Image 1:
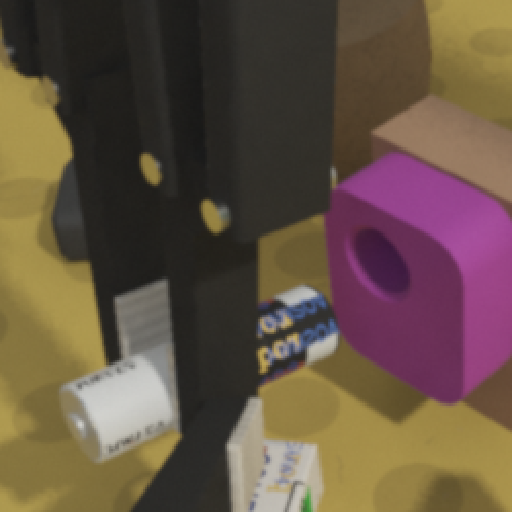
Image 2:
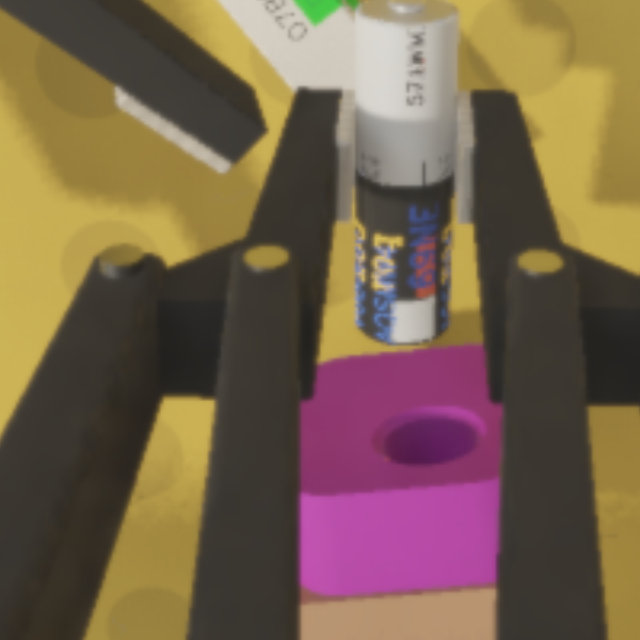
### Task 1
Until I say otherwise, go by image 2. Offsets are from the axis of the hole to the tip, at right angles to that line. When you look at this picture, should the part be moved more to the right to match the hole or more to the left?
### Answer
right
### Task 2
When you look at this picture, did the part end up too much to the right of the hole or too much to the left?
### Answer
left
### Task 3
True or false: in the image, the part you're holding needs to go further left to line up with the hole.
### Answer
False
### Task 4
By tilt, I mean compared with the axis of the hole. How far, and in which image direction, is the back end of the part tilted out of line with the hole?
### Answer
7° to the right
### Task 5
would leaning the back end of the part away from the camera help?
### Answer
yes
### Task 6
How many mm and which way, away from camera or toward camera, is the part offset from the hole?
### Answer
1 mm away from the camera.
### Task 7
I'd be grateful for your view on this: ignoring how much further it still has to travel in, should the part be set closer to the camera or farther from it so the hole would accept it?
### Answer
closer
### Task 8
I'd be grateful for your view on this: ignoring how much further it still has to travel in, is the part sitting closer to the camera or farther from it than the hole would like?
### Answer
farther
